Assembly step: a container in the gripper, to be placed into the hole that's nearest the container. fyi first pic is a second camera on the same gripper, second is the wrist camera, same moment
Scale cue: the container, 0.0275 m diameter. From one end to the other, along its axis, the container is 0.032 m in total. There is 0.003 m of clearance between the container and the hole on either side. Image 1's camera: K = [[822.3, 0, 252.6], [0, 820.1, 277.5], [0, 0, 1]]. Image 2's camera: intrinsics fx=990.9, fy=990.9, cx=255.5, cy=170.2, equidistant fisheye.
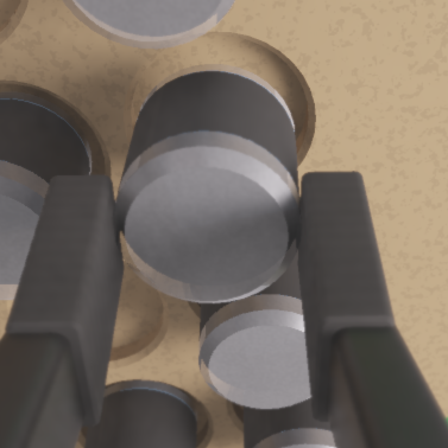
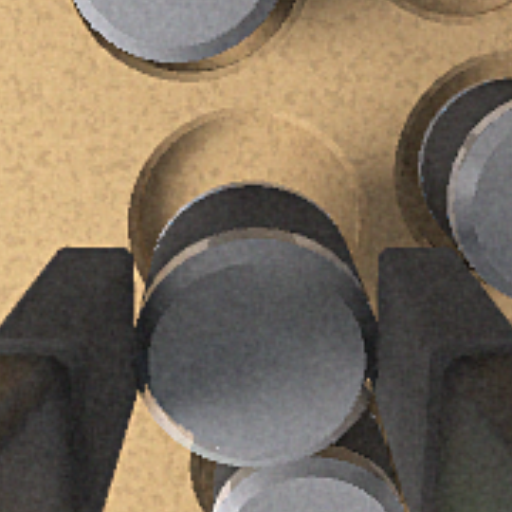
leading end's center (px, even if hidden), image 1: [215, 133]
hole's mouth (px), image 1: [220, 123]
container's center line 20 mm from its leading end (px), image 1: [210, 194]
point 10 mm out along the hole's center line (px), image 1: [219, 151]
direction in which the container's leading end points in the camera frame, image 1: [0.01, -0.61, 0.79]
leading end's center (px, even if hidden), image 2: [251, 274]
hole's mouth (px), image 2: [248, 227]
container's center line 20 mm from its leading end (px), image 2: [254, 326]
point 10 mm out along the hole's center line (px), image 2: [247, 243]
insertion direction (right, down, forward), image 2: [0.00, -0.17, 0.99]
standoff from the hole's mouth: 11.0 mm
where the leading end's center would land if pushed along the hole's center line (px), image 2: [251, 254]
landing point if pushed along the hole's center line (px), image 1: [216, 103]

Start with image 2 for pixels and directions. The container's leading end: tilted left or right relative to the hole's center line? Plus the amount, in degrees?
1° left

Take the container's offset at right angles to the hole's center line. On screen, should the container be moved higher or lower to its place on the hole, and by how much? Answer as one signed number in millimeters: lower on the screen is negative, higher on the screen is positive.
+4.1 mm

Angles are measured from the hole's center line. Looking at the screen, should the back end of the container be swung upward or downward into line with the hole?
upward

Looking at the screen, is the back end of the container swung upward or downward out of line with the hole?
downward
